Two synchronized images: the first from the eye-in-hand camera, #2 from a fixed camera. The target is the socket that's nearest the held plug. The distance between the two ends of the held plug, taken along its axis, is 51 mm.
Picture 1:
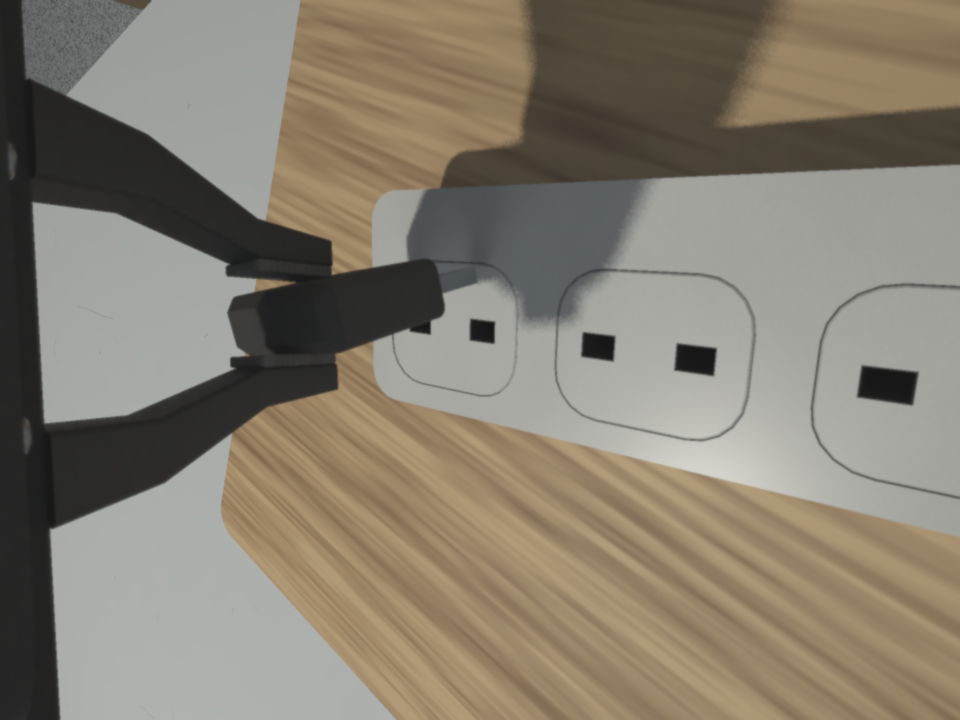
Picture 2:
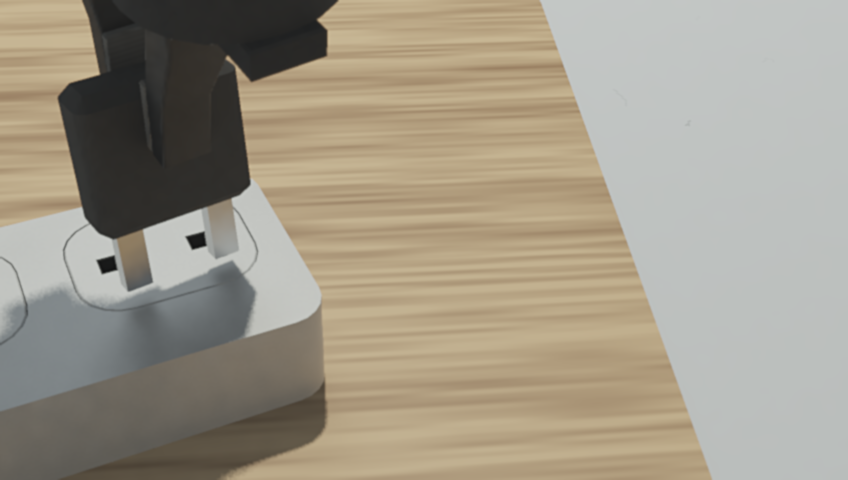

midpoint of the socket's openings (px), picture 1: [449, 326]
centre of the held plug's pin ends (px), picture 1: [436, 280]
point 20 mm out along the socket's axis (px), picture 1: [398, 334]
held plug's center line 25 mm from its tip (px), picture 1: [366, 299]
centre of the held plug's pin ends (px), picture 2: [181, 268]
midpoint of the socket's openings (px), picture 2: [160, 250]
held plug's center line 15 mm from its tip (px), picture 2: [171, 214]
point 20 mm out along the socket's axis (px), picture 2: [150, 185]
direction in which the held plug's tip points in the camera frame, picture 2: [0.04, 0.84, 0.54]
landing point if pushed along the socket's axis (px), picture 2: [183, 280]
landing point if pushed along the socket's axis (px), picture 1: [445, 279]
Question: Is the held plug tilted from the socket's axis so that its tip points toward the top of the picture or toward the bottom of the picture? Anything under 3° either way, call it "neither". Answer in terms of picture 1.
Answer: up
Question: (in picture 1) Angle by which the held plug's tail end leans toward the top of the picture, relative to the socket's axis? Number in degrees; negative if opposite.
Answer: -8
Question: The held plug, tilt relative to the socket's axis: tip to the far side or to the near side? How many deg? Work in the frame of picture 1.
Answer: 1° to the near side
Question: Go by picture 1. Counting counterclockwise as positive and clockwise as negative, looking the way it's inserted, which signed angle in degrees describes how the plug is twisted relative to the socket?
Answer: 9°
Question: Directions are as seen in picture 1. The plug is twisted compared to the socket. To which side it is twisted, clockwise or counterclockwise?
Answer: Counterclockwise
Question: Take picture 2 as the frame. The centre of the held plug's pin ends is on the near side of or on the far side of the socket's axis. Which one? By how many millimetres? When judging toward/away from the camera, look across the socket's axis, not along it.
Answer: 12.1 mm to the near side
